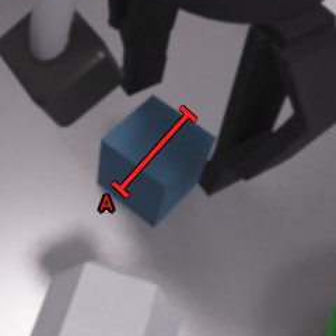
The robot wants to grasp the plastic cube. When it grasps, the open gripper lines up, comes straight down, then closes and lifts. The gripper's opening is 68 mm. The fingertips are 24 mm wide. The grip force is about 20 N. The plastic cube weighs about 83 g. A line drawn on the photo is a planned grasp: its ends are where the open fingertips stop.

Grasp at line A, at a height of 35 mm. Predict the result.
It's held firmly, and lifts cleanly.
